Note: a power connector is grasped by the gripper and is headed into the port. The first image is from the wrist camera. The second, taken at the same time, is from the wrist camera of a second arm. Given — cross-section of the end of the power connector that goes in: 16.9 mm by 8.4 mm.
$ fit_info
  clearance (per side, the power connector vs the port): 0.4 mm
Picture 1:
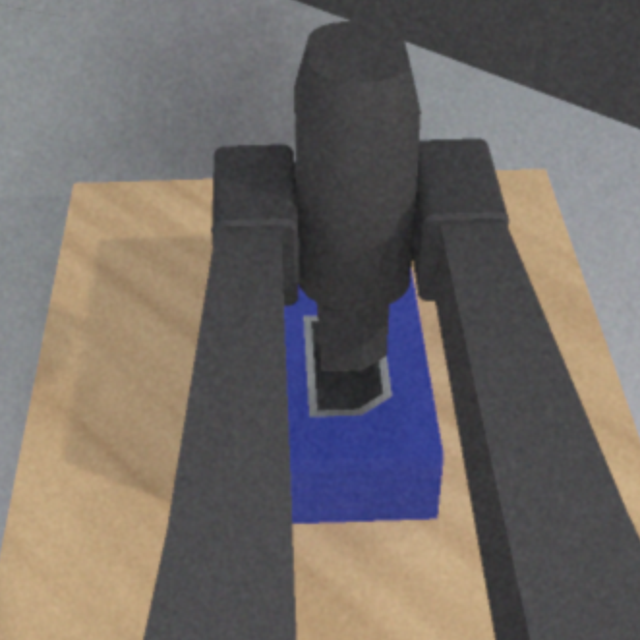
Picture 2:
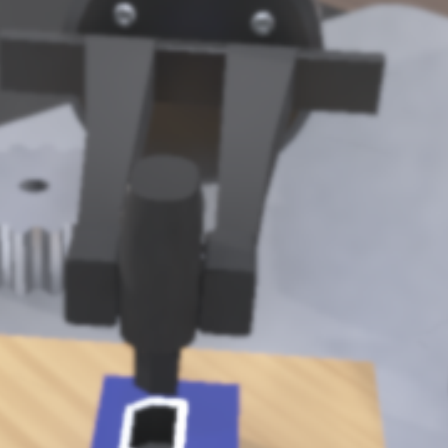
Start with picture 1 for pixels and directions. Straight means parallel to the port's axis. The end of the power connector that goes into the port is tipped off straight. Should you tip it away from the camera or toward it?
away

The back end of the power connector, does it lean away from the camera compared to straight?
Yes

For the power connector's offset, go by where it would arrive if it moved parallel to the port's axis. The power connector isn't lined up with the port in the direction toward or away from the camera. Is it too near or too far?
Too near

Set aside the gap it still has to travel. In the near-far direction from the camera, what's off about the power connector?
It's too near the camera.

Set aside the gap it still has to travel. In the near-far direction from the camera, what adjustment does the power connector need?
Move it farther from the camera.
